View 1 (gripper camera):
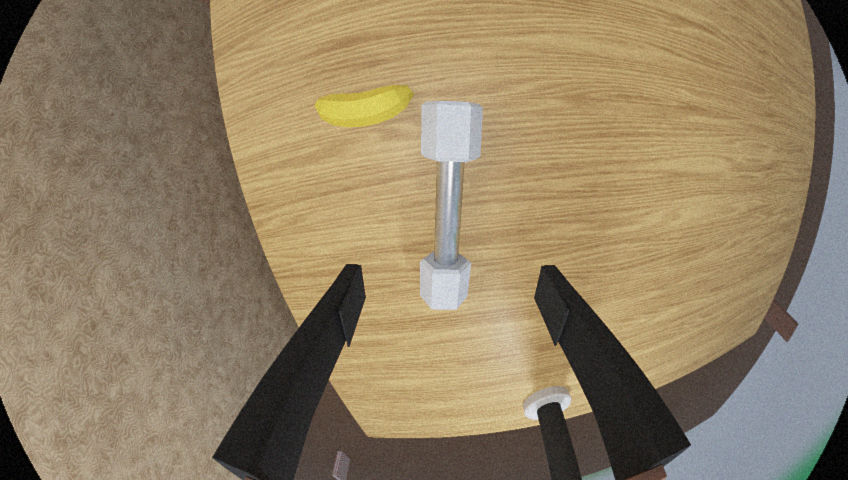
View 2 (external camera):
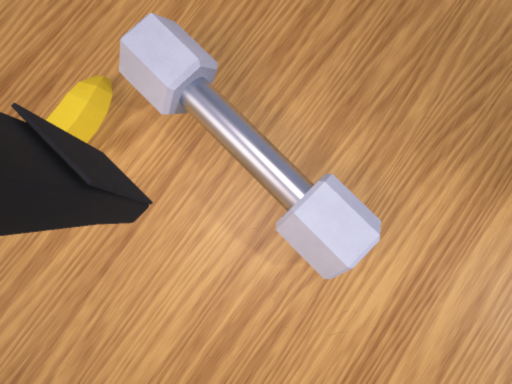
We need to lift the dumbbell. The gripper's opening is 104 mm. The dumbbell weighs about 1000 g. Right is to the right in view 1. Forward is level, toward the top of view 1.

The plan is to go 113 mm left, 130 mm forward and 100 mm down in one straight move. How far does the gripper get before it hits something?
All the way
